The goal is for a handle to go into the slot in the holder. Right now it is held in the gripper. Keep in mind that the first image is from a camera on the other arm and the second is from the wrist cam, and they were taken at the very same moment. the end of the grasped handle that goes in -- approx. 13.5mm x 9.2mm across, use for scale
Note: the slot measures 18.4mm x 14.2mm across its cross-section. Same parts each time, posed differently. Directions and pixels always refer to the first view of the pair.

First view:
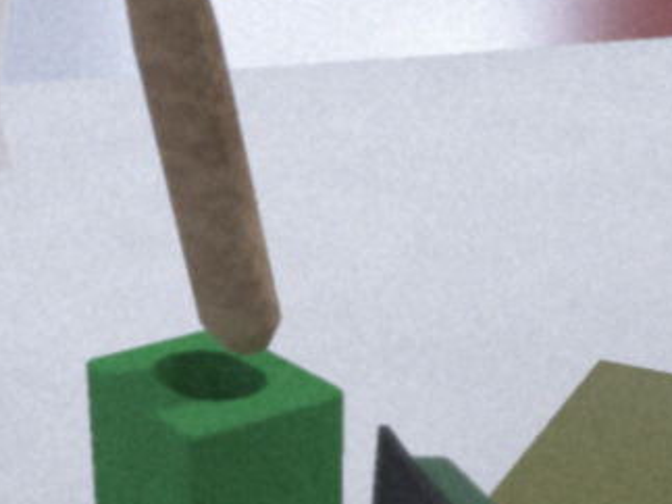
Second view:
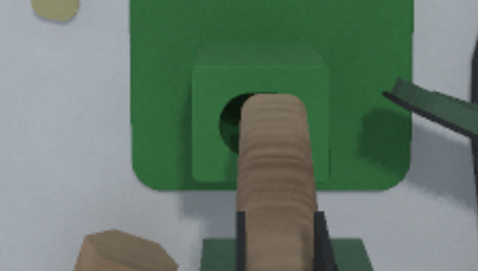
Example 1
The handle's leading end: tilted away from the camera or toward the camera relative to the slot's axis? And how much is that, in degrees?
5.1° away
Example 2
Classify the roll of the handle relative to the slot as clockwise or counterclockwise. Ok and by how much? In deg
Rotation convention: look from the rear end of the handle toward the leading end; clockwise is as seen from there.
0.0°
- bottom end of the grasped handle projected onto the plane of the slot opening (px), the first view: [245, 372]

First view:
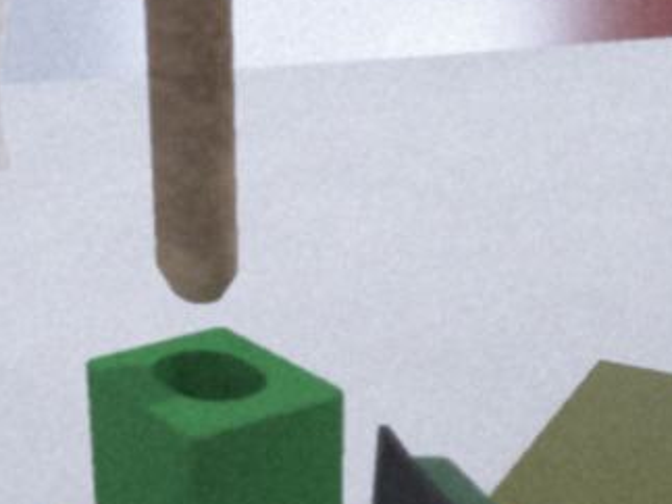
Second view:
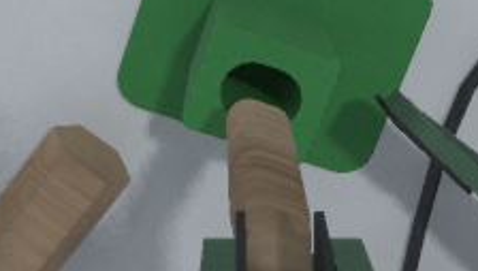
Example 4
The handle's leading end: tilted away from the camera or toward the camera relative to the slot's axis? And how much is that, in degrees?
2.0° away
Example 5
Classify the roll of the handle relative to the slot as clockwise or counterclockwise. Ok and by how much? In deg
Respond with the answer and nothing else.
1.9° clockwise
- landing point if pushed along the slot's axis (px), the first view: [199, 373]
